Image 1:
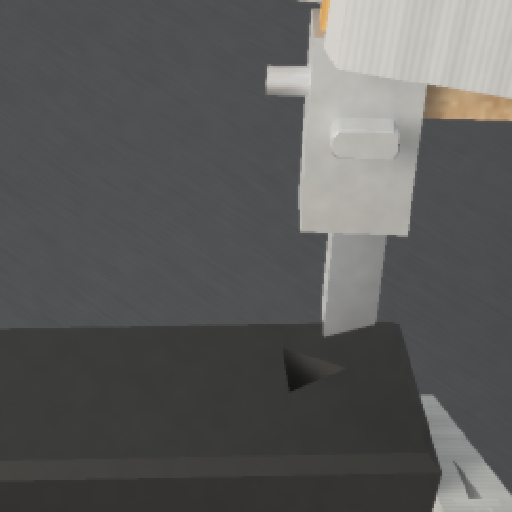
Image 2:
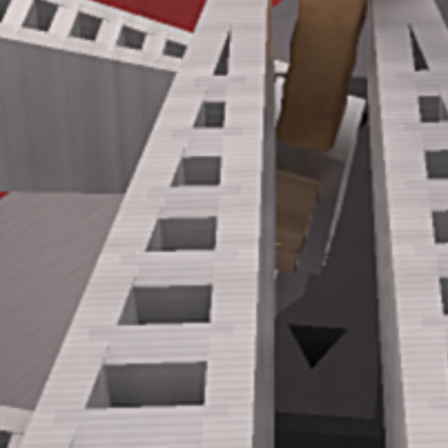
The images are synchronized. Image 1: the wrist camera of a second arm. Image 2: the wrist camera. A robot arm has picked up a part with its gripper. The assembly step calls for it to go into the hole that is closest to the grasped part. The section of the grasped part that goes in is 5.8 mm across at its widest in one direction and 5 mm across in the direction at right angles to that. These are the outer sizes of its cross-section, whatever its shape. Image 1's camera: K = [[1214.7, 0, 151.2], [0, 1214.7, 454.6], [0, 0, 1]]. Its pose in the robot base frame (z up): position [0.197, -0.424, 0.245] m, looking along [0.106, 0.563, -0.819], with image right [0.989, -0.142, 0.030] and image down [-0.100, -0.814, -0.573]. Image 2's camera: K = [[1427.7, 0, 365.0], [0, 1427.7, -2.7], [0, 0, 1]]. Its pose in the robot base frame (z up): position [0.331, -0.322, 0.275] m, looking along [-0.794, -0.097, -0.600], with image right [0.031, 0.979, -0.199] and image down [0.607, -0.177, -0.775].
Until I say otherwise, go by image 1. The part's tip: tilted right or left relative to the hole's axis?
right
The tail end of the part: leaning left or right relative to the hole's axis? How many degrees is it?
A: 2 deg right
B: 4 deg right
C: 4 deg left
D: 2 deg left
D
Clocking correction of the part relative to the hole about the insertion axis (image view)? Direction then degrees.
CCW 7 deg
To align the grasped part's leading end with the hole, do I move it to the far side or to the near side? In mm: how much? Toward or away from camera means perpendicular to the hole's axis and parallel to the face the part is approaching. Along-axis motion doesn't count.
far side, 3.6 mm
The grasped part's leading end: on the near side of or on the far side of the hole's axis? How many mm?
near side, 3.6 mm
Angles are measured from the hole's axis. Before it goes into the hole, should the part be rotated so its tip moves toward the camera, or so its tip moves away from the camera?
It should be rotated so its tip moves away from the camera.
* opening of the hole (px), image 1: (305, 368)
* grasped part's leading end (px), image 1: (340, 323)
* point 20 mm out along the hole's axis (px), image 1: (325, 196)
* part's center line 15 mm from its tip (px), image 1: (355, 169)
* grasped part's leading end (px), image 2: (274, 299)
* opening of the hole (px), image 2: (315, 340)
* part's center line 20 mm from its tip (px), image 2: (300, 171)
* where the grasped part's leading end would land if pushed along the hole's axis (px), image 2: (277, 351)
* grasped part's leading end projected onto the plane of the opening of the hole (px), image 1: (330, 394)
